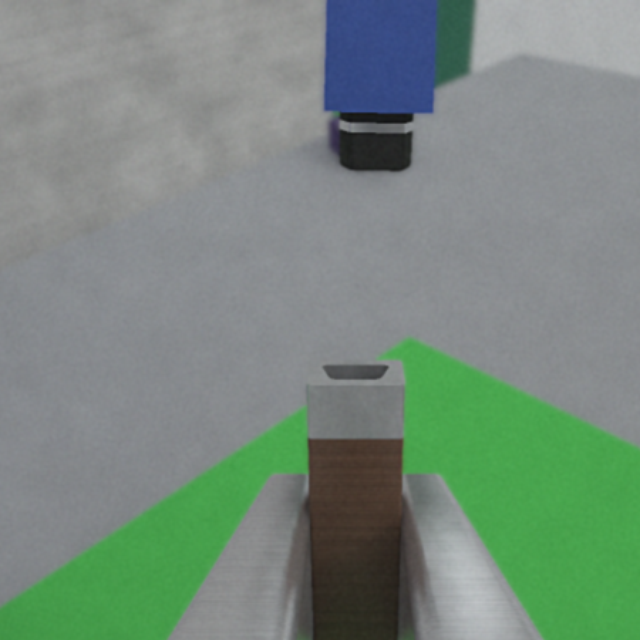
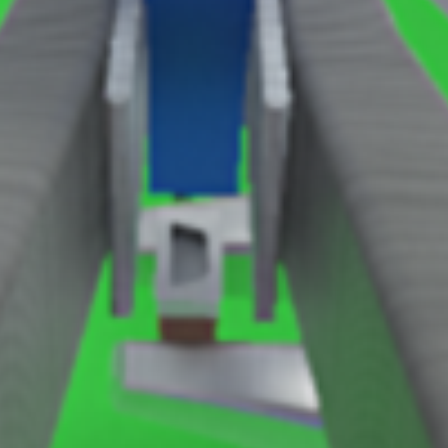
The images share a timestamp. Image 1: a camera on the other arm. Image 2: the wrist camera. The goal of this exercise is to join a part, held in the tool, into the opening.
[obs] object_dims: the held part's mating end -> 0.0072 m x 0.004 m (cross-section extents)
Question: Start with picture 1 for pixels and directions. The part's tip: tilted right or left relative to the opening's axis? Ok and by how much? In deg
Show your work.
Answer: Tip at (375, 168)
10 mm back along its center line: (378, 54)
If it were straight, that would be at (376, 54)
The difference has a component of 2.0 px right
At about 10.92 px/mm, that's 2.0 / 10.92 = 0.2 mm
Its tail end leans asin(0.2 / 10) = 1° that way, so its tip points left
Answer: Left, 1°
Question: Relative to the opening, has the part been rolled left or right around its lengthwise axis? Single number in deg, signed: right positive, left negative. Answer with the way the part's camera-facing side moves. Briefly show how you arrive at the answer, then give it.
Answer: Across its tip, its midline runs from (339, 168) to (411, 169)
Matched to the opening, that would run from (339, 168) to (411, 169)
So it's rolled about 0°
Answer: 0
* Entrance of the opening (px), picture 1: (355, 372)
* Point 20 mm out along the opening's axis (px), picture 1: (355, 183)
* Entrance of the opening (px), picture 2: (188, 254)
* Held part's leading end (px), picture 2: (193, 168)
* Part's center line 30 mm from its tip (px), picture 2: (198, 23)
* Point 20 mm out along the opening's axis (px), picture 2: (189, 192)
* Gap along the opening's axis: 21.4 mm
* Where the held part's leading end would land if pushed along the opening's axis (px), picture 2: (192, 237)
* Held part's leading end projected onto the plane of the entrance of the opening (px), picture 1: (373, 373)
